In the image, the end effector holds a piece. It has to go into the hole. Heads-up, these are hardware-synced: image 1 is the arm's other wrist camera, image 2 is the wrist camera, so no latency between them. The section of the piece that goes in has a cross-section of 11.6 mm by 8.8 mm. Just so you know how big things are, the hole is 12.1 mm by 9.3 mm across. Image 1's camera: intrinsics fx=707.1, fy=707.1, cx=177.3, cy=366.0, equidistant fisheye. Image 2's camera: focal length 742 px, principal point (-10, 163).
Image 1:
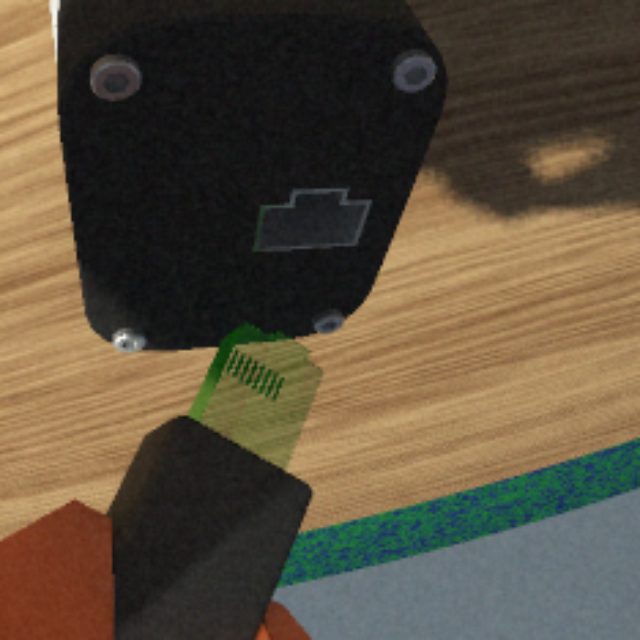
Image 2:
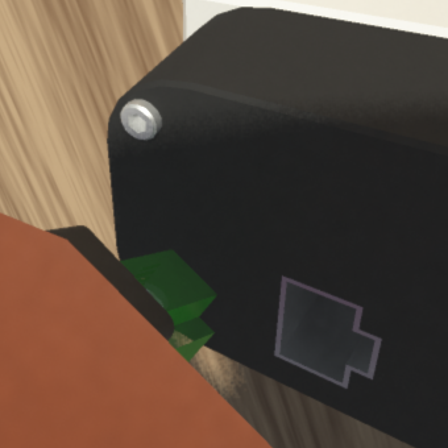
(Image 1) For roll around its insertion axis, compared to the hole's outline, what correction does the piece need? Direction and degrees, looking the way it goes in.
Counterclockwise 21°
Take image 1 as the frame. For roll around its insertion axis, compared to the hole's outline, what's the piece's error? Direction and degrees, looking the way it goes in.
Clockwise 21°
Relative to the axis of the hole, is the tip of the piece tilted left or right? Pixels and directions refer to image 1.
Right
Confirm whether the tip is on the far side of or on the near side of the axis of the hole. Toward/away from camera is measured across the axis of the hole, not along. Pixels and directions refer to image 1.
Far side
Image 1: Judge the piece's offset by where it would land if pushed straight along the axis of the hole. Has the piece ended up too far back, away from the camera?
Yes
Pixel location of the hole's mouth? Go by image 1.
(311, 226)
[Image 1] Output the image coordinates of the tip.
(273, 353)
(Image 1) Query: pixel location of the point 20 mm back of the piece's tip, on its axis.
(211, 498)
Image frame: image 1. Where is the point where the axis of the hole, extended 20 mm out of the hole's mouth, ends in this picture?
(356, 375)
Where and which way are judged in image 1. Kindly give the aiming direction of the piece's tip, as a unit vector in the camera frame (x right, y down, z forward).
[0.40, -0.82, 0.40]
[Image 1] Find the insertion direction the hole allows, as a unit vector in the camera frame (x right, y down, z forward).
[-0.13, -0.86, 0.49]
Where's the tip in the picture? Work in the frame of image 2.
(164, 309)
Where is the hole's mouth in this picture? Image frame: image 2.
(315, 333)
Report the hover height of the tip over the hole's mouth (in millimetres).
9.1 mm
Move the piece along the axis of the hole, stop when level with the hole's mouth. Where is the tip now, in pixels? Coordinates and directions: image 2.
(206, 258)
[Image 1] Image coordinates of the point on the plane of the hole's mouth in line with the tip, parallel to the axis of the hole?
(259, 293)
